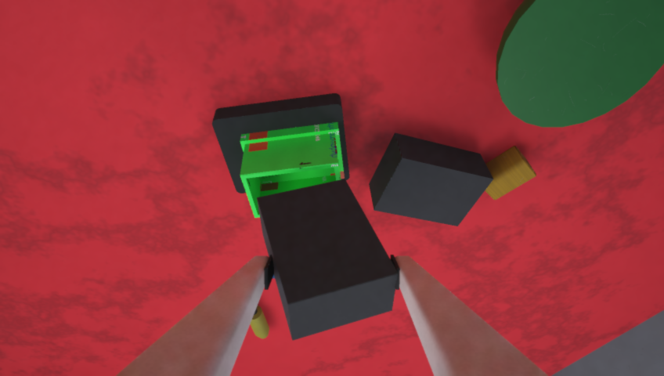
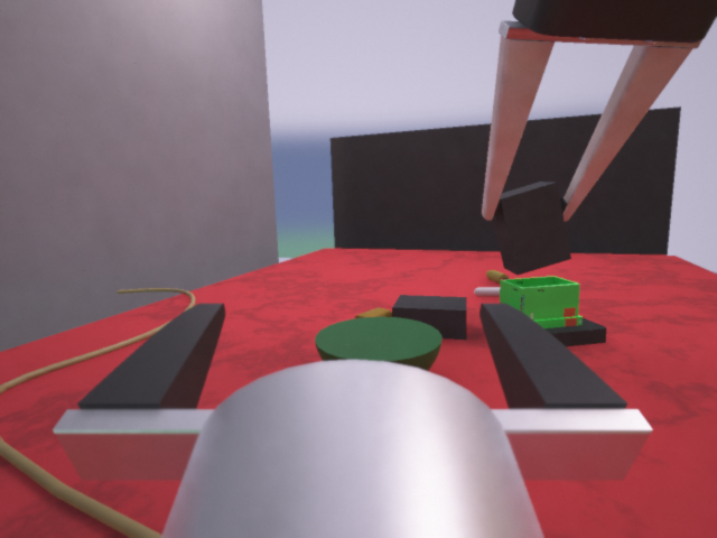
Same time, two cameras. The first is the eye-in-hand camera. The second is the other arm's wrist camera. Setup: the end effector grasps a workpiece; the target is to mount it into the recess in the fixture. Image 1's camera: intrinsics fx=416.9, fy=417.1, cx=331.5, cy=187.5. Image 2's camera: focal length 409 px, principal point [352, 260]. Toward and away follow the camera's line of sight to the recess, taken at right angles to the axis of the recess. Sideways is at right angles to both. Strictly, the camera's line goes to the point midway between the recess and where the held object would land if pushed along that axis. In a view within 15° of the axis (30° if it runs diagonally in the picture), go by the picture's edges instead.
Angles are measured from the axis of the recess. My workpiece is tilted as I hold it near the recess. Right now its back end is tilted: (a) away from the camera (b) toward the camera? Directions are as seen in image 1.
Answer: b

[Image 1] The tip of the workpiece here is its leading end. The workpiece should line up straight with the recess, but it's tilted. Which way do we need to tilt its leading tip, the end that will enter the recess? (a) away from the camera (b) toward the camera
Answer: b

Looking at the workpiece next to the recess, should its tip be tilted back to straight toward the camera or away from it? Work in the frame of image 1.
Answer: Its tip should be tilted back toward the camera.

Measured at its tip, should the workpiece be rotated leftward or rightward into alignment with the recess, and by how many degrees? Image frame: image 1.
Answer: Rightward, 15°

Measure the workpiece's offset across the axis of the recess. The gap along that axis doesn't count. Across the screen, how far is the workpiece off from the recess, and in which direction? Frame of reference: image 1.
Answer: 4.1 mm to the right

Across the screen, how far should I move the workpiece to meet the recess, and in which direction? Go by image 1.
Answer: 4.1 mm to the left

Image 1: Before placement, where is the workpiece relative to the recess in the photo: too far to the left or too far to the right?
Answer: It's too far to the right.

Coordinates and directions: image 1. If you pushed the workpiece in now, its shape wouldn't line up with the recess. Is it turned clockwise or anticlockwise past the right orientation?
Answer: It's turned clockwise past it.

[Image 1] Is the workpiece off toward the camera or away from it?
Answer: toward
